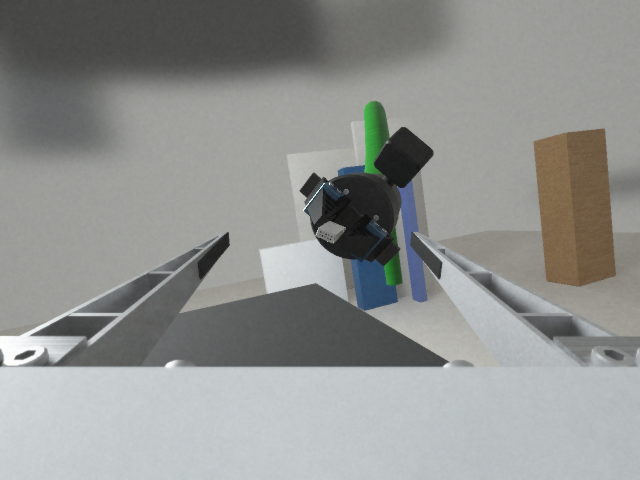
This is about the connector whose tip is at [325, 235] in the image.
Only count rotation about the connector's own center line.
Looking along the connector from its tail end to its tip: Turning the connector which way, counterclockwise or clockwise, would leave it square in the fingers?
counterclockwise
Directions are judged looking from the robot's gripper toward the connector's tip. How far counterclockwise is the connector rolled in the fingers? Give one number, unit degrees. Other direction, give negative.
-19
